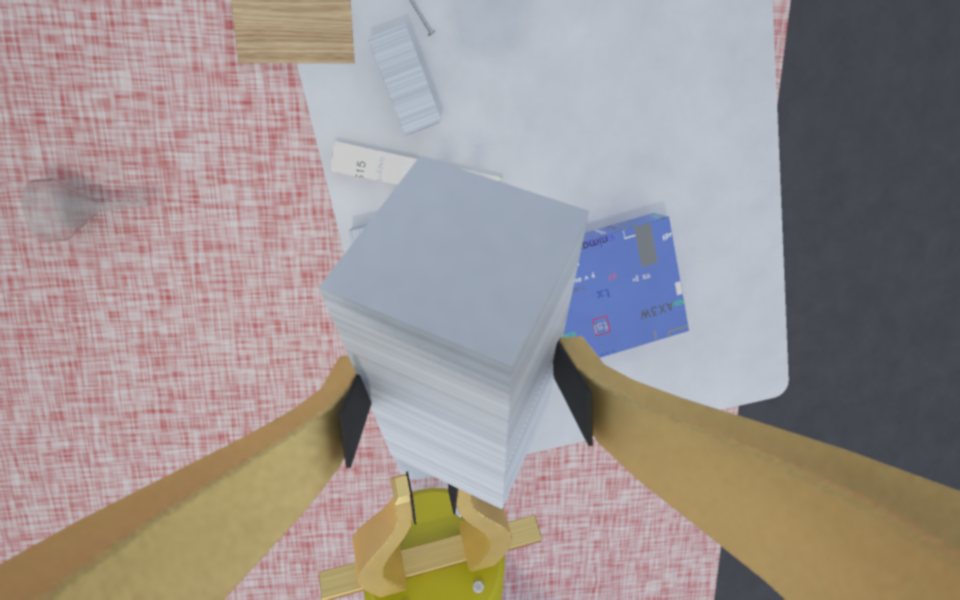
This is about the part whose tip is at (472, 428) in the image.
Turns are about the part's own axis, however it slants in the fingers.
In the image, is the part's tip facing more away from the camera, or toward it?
away
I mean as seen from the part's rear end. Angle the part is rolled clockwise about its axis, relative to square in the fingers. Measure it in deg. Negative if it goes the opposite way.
30.4
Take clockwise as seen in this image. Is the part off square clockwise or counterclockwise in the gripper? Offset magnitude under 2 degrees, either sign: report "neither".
clockwise
